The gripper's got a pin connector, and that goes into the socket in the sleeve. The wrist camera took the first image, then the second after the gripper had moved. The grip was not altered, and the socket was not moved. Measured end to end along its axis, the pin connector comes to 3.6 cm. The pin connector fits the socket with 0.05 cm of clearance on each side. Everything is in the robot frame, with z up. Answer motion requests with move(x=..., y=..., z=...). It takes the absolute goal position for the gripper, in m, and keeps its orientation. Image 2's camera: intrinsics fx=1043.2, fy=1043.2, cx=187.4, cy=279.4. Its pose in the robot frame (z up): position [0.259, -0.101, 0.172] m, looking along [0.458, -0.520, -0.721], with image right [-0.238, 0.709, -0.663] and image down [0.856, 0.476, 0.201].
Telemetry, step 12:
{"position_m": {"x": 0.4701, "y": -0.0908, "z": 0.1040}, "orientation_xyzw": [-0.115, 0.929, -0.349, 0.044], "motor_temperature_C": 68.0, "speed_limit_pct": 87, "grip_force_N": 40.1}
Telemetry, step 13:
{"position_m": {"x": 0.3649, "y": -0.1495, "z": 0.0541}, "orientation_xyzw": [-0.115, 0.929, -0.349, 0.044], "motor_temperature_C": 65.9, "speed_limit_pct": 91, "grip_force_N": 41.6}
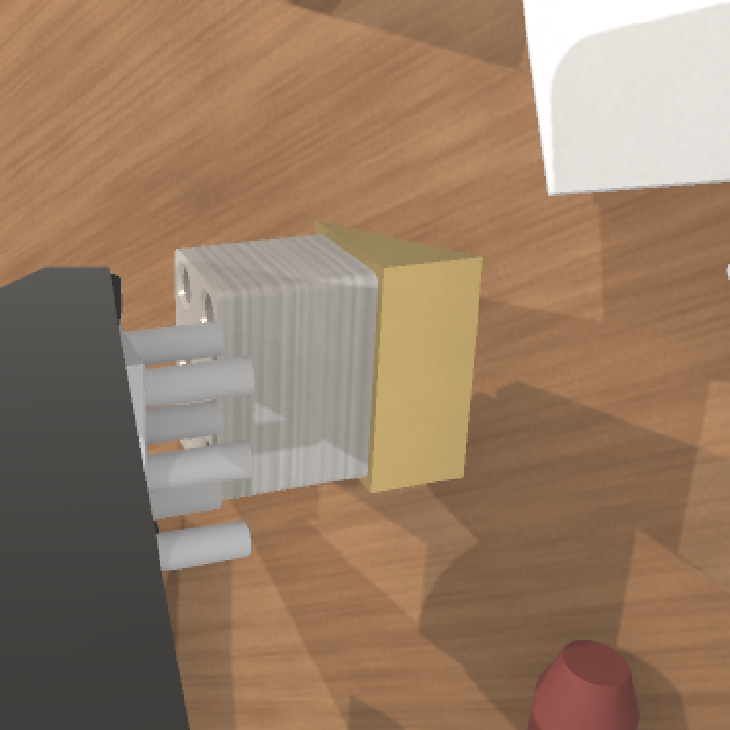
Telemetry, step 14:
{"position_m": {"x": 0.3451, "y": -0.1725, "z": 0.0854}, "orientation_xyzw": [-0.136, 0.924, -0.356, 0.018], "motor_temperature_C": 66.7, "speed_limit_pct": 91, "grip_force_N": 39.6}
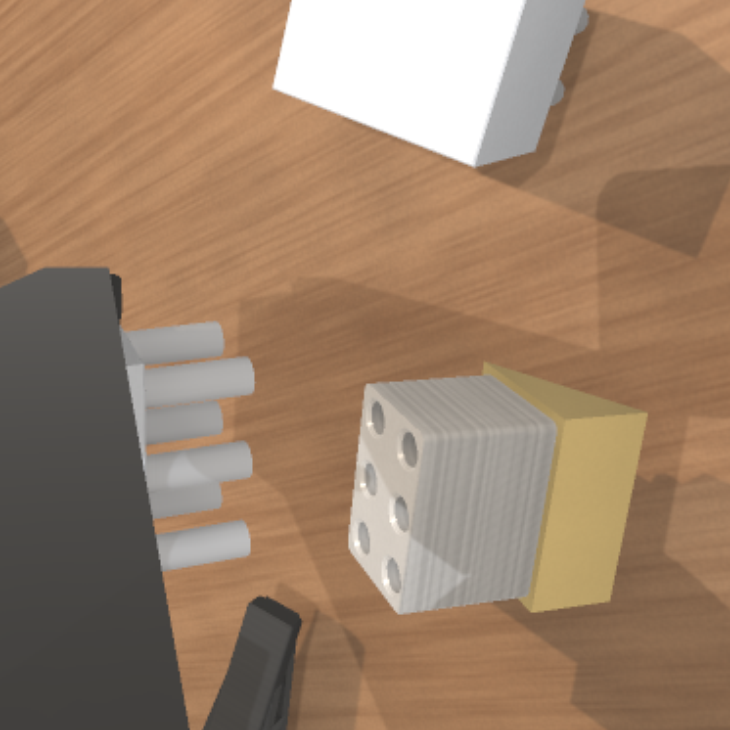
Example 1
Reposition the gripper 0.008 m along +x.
move(x=0.3531, y=-0.1725, z=0.0854)
